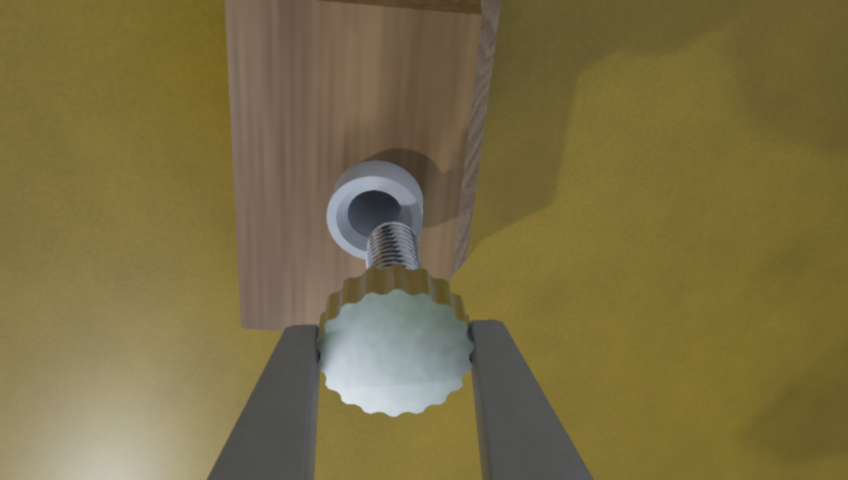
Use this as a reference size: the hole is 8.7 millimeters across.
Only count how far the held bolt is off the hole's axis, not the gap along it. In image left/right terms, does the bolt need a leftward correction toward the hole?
Yes
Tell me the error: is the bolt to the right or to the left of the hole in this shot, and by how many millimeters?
To the right, 3 millimeters
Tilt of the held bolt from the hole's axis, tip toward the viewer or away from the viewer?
Away
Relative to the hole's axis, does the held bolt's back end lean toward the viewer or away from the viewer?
Toward
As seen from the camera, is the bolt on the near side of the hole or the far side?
far
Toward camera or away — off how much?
3 mm away from the camera.
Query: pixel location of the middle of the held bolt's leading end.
[392, 242]
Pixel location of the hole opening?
[374, 219]
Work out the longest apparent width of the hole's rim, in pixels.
56
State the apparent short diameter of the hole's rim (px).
49
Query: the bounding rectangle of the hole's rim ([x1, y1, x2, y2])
[346, 194, 402, 244]
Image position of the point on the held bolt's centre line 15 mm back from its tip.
[394, 296]
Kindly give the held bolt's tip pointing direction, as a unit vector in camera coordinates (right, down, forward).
[-0.04, -0.49, 0.87]
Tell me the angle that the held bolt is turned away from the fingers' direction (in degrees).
18.2
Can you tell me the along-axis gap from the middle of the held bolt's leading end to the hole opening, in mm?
1
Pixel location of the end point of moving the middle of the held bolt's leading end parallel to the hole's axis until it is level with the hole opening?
[393, 238]
